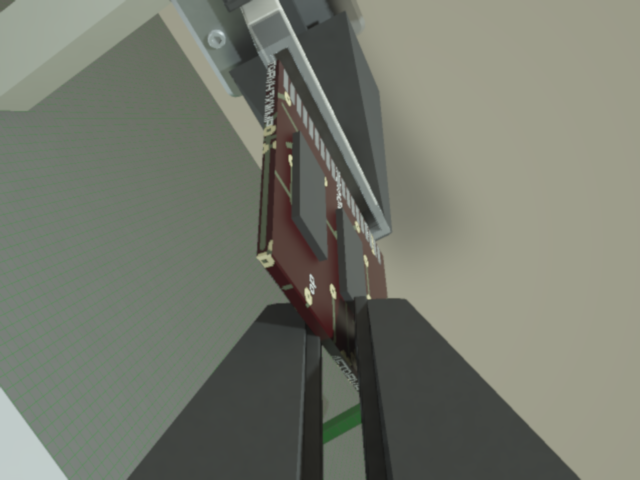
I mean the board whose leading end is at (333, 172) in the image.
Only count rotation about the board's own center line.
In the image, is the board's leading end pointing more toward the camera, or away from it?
away
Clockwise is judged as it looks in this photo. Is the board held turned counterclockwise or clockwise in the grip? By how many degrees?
20° counterclockwise
